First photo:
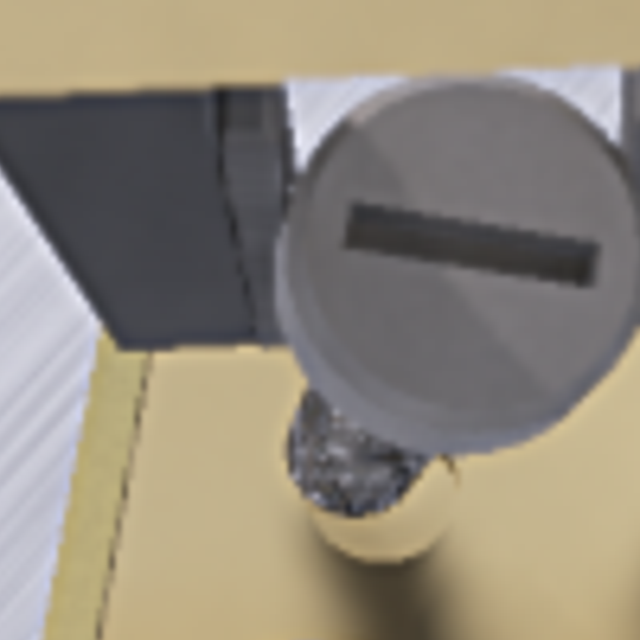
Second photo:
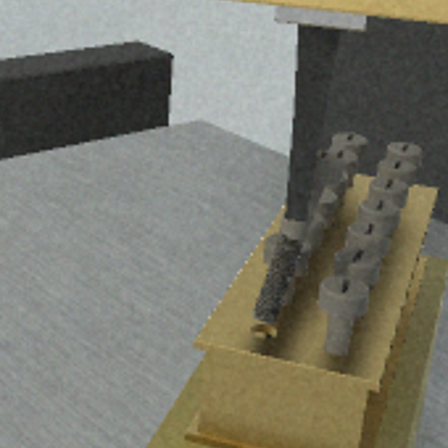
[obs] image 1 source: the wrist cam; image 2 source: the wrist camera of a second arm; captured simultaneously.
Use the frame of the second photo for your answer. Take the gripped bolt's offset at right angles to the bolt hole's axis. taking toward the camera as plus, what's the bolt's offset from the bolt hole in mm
+1.4 mm

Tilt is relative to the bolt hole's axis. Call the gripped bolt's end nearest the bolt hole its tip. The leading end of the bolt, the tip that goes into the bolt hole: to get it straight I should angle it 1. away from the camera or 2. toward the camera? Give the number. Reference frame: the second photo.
1

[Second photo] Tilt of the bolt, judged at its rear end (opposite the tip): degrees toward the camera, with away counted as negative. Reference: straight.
-7.3°

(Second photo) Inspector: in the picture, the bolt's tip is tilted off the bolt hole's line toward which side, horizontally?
Left
